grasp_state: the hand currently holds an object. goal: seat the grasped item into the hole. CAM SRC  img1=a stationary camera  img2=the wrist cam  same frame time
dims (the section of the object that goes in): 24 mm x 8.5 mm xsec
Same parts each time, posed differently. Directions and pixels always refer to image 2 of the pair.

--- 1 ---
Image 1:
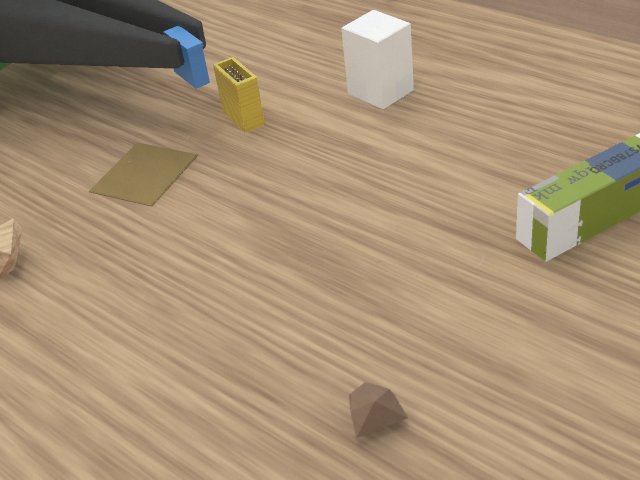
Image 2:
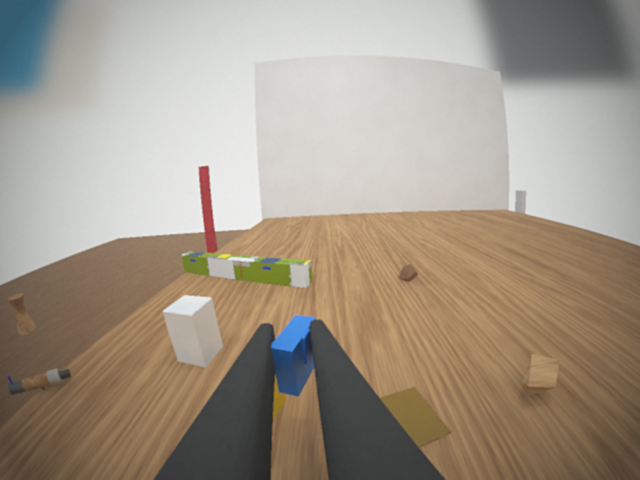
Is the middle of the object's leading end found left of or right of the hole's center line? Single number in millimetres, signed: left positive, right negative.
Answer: -19.8
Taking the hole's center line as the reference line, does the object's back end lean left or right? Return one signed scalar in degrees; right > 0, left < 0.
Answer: 0
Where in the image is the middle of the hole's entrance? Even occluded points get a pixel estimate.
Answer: (254, 372)
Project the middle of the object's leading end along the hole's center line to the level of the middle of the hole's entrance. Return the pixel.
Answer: (300, 385)

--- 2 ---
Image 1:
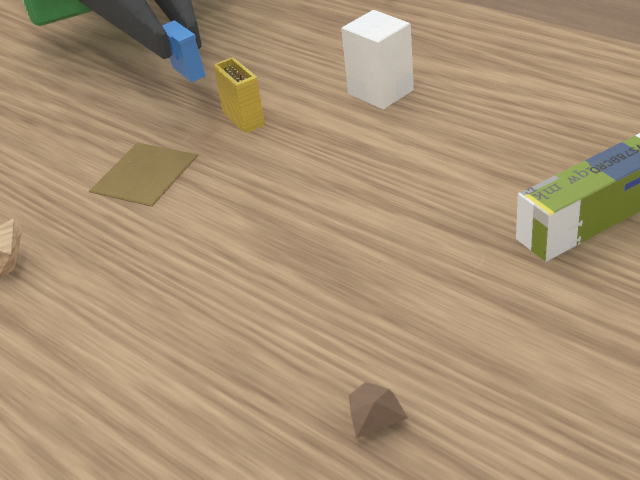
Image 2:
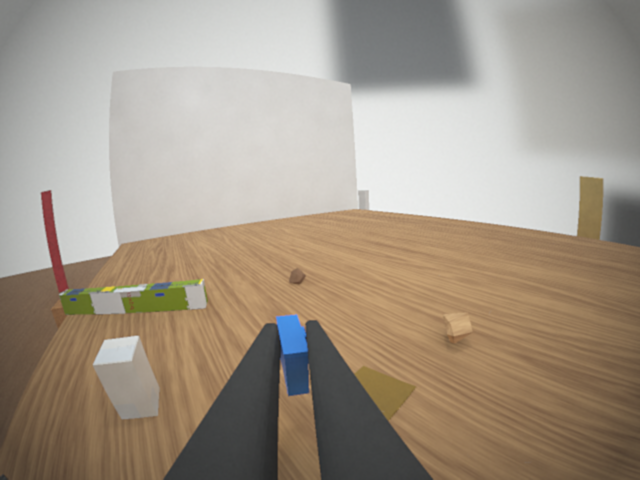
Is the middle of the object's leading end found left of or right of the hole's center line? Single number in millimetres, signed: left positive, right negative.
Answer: -25.1
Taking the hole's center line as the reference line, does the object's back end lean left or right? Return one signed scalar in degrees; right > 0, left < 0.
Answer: 2
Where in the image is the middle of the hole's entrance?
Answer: (240, 397)
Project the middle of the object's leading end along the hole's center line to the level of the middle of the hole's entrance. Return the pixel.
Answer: (296, 390)

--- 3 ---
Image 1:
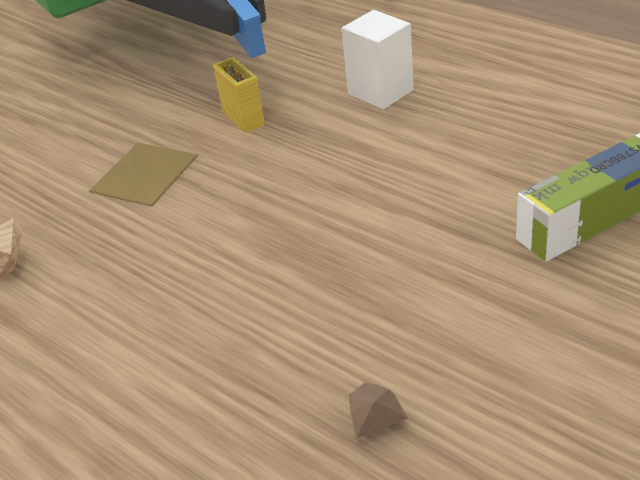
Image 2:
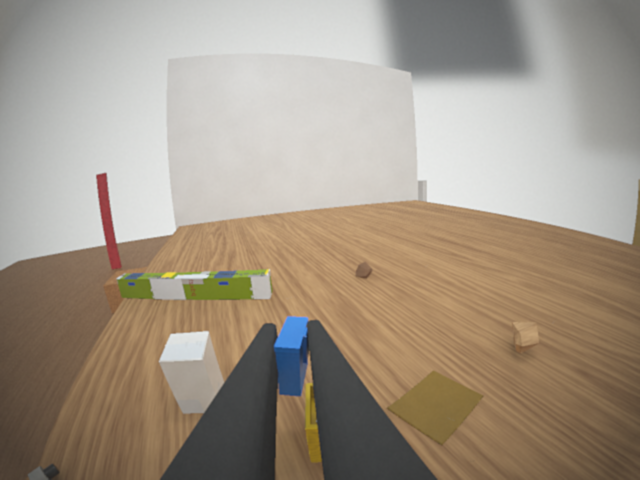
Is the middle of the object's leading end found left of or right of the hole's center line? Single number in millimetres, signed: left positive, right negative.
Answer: 9.3
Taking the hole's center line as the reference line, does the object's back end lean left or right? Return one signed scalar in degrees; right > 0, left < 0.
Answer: 4
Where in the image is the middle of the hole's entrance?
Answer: (319, 403)
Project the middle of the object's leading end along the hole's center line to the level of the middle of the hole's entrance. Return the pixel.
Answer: (297, 398)
